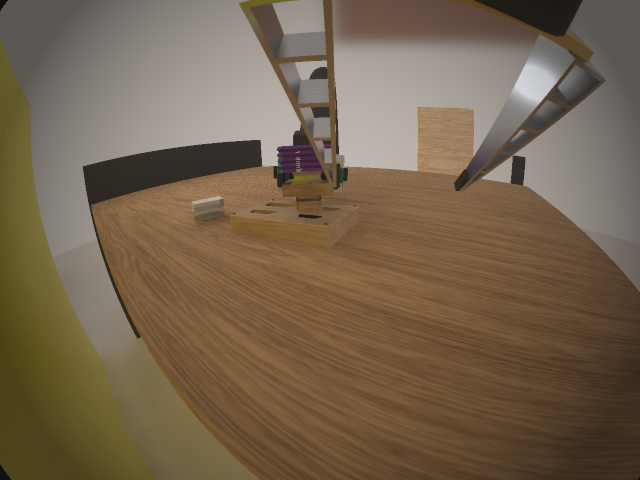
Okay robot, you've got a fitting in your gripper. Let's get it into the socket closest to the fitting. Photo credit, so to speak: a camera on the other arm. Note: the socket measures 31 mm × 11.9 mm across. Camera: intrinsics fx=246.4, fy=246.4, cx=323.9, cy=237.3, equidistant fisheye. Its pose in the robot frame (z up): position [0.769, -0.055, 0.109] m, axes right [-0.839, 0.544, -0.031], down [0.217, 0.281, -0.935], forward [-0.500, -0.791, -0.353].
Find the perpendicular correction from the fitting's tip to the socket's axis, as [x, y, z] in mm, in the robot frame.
[-1.8, -4.5, 0.0]
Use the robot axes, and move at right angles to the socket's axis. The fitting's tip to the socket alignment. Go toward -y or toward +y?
-y
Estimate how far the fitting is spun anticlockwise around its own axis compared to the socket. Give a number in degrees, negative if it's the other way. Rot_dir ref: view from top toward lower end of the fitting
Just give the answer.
+28
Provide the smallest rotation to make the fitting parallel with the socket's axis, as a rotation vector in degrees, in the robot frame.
[0, 0, 0]
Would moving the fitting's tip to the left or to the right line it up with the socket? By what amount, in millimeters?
Left, 0.6 mm
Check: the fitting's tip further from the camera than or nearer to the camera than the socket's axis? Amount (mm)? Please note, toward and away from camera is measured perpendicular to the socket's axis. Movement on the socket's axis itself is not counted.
Unclear from this view: somewhere between 15.0 mm nearer and 3.0 mm further. A closer look or another angle would help.
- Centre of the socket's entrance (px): (308, 216)
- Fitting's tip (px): (309, 211)
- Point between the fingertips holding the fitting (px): (308, 180)
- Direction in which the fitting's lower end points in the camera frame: [0.03, 0.93, 0.35]
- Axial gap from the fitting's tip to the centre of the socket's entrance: 7.4 mm
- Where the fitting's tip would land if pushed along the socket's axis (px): (309, 217)
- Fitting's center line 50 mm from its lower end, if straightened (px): (307, 168)
